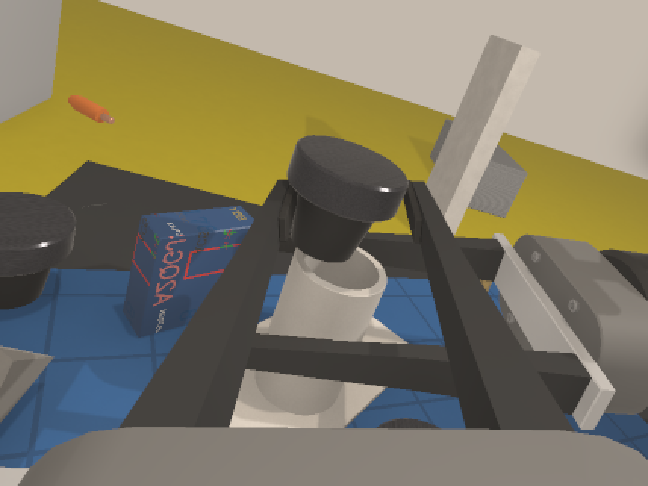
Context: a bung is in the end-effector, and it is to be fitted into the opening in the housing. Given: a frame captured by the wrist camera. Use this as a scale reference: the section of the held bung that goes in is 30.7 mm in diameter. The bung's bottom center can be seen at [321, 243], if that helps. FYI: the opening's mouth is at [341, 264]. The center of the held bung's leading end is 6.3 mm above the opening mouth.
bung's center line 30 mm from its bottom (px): [348, 175]
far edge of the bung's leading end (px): [327, 230]
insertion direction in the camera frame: [-0.33, 0.88, 0.36]
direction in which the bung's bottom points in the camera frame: [-0.35, 0.87, 0.35]
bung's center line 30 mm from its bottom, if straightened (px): [346, 175]
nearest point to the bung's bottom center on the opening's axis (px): [346, 251]
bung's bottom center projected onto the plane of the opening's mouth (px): [316, 257]
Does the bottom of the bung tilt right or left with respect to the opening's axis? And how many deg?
left, 1 degree
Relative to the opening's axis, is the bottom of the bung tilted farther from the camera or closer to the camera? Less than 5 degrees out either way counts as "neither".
neither
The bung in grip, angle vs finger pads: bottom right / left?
left
